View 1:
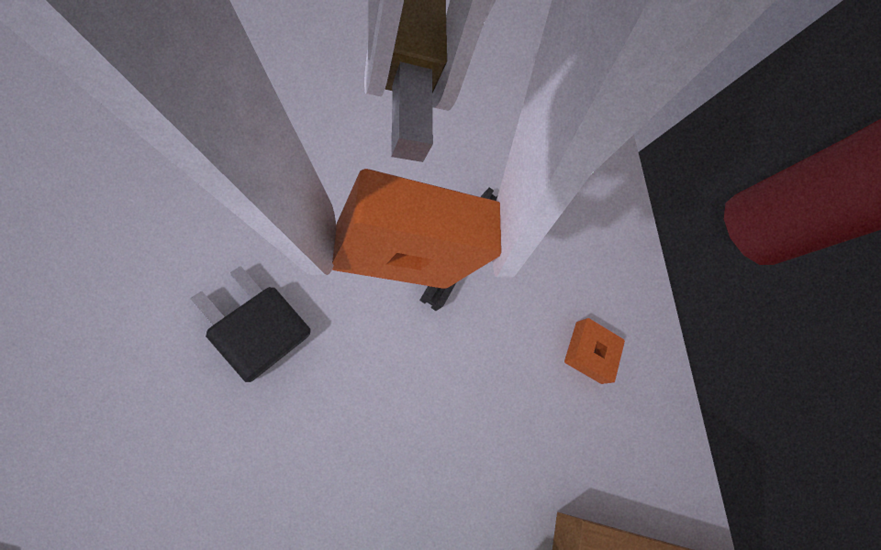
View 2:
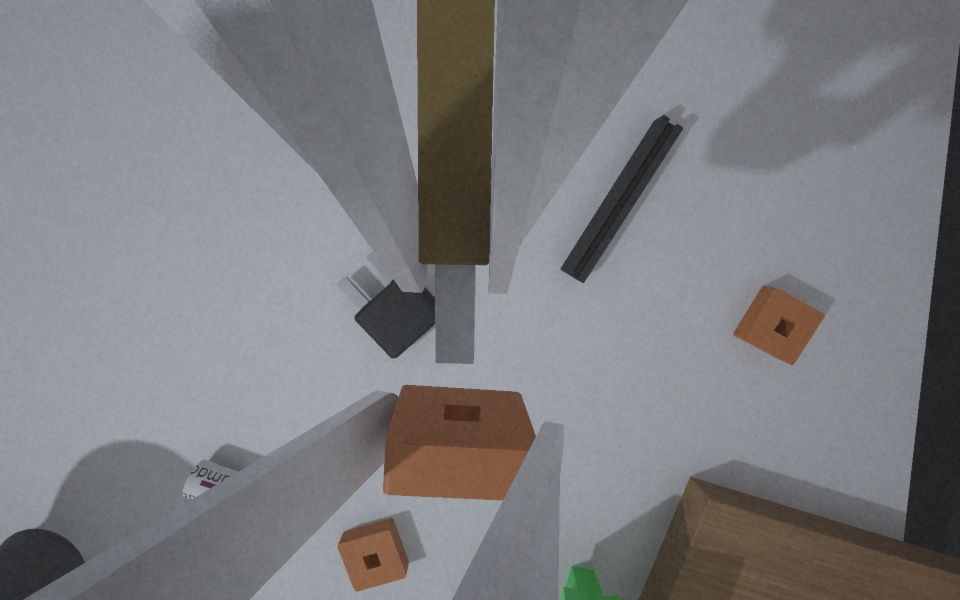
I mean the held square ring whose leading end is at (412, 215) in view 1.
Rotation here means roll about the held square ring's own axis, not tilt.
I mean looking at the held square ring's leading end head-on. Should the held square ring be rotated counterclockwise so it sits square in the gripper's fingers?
No
